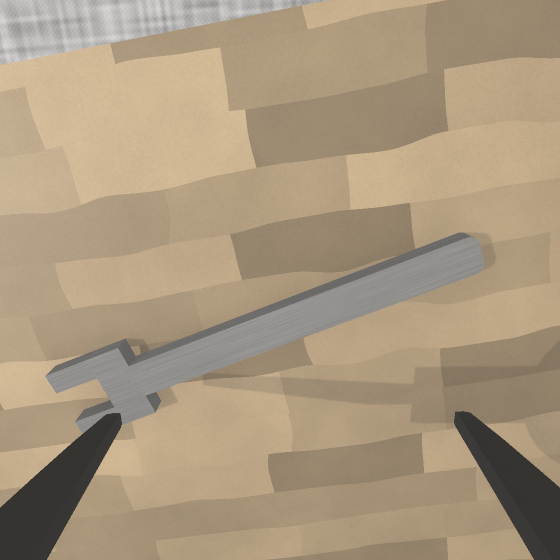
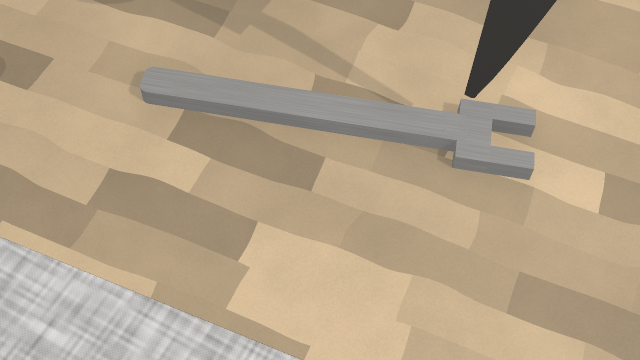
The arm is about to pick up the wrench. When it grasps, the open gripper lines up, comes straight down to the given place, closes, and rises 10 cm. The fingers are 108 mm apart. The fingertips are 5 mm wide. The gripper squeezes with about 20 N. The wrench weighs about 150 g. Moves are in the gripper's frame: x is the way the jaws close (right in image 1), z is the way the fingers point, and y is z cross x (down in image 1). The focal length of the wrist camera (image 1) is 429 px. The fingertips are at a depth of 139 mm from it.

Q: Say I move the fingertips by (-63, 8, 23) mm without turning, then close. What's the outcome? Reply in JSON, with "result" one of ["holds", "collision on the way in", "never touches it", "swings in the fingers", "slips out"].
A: {"result": "holds"}
